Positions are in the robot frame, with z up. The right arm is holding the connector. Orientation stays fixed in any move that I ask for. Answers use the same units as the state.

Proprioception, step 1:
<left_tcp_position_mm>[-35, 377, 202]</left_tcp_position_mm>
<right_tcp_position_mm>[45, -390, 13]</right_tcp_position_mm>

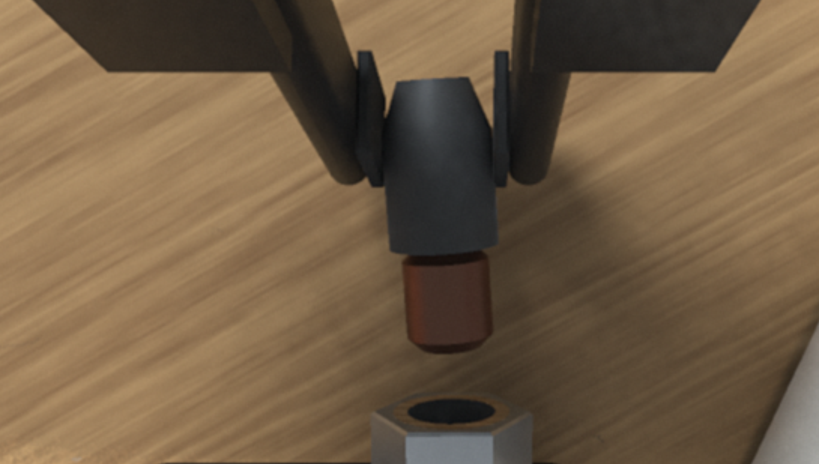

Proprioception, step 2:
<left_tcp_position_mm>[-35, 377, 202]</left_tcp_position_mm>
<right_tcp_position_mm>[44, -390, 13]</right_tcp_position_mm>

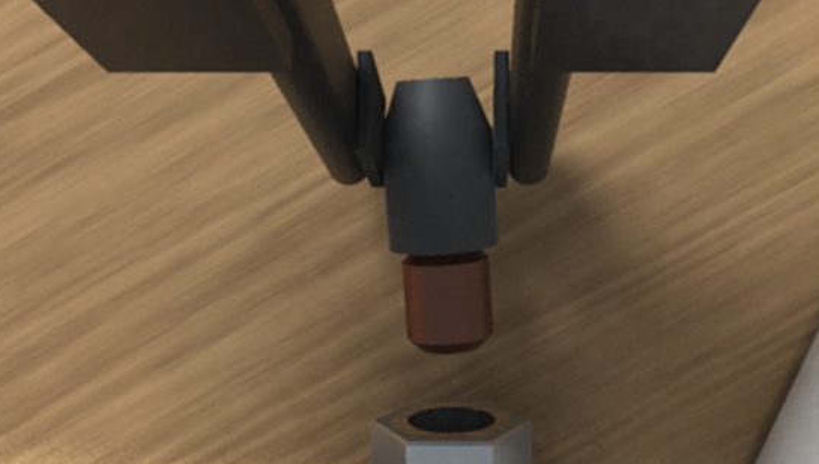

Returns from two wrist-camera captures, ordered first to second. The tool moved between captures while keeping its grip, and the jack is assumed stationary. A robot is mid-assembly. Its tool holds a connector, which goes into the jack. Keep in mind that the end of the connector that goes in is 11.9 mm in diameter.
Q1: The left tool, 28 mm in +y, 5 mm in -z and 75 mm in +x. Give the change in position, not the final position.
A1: [75, 28, -5]
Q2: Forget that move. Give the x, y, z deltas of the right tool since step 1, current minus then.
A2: [-1, 0, 0]
